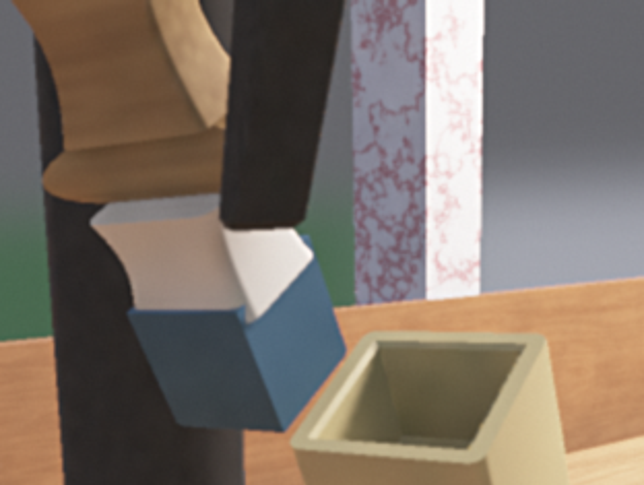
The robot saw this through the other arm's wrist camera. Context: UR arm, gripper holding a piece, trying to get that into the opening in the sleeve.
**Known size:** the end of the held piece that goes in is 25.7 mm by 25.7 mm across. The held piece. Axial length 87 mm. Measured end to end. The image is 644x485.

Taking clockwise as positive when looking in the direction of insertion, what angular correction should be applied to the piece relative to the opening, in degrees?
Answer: -3°
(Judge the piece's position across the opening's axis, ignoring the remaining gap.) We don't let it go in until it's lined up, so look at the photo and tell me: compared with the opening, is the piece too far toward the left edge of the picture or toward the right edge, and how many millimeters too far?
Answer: Toward the left edge, 28 mm
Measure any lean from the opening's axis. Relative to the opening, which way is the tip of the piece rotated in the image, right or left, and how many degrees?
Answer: Right, 2 degrees
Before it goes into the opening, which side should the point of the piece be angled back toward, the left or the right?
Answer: It should be angled back toward the left.
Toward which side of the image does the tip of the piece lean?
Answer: Right
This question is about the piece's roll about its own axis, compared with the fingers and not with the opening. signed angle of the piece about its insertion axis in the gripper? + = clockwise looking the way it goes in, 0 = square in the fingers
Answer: -25°
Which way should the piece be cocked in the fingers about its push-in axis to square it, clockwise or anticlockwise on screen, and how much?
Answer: clockwise, 25°
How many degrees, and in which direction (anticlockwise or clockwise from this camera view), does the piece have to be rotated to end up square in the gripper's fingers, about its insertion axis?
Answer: 25°, clockwise
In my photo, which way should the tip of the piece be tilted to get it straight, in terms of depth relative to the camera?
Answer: Away from the camera
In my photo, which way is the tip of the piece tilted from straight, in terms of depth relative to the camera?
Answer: Toward the camera
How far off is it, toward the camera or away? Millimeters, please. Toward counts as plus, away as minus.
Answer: -14 mm
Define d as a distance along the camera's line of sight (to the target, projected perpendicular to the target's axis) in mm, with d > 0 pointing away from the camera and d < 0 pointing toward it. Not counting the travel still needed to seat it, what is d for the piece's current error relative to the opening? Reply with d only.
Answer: 14
